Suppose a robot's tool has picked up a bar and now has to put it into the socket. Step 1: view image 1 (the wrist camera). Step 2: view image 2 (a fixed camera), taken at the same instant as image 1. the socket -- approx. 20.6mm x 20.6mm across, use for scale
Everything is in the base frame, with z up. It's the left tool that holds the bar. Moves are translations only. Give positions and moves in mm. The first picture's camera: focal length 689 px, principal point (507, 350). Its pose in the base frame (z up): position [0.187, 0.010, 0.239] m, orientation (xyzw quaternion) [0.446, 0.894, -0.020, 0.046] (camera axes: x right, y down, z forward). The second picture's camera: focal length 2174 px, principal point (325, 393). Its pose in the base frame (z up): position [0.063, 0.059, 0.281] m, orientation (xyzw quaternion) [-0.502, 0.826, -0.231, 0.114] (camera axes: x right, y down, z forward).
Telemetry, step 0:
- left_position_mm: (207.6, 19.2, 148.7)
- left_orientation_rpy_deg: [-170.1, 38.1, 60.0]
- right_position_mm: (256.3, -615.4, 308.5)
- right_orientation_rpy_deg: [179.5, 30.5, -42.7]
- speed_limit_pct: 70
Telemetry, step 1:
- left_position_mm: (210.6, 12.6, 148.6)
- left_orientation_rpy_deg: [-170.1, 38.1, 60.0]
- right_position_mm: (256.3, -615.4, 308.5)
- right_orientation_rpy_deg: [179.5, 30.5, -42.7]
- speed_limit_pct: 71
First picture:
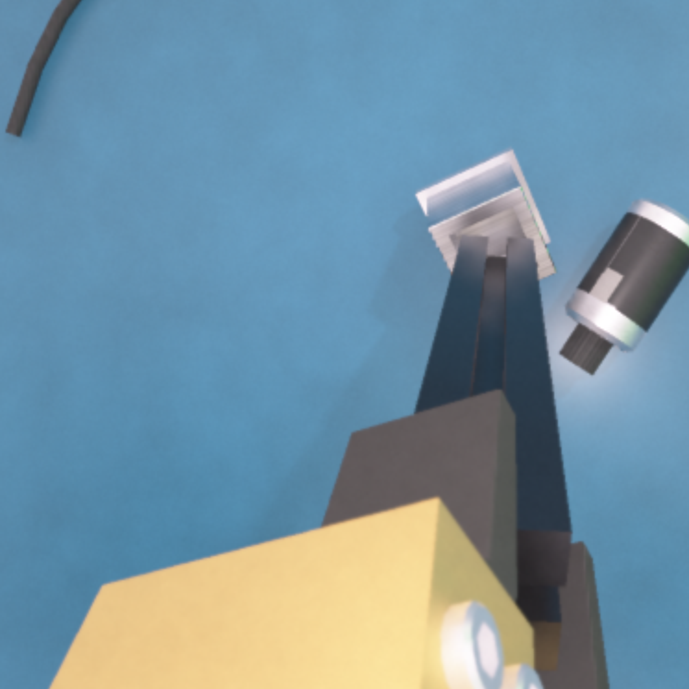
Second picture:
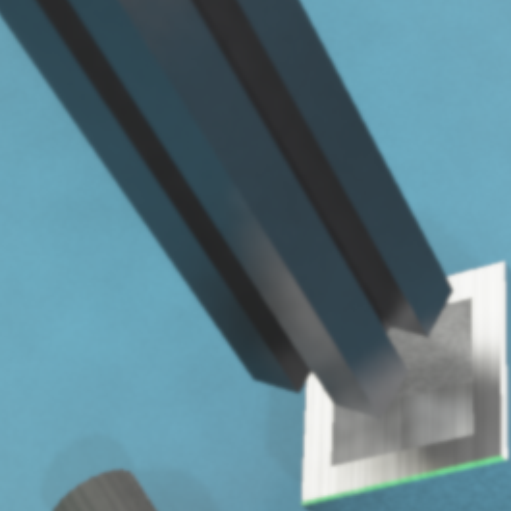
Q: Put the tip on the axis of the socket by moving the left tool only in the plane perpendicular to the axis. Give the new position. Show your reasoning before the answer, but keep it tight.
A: Now at (210.6, 12.6, 148.6)
Move by (-1.8, -0.3, 0.7)
x: 210.6 - 1.8 = 208.8
y: 12.6 - 0.3 = 12.3
z: 148.6 + 0.7 = 149.3
So: (208.8, 12.3, 149.3)
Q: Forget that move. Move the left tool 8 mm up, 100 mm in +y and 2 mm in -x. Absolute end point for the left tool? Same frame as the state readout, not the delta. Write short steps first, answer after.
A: Now at (210.6, 12.6, 148.6)
Move by (-2.0, 100.0, 8.0)
x: 210.6 - 2.0 = 208.6
y: 12.6 + 100.0 = 112.6
z: 148.6 + 8.0 = 156.6
So: (208.6, 112.6, 156.6)
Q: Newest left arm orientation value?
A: [-170.1, 38.1, 60.0]
